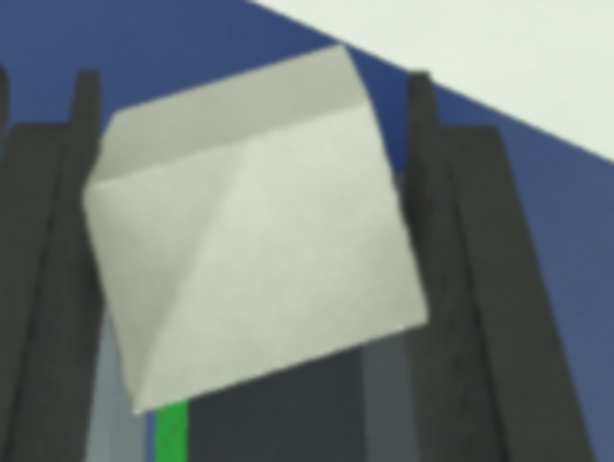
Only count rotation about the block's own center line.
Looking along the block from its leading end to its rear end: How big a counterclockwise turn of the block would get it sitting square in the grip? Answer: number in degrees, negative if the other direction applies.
16
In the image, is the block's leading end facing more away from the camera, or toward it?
away
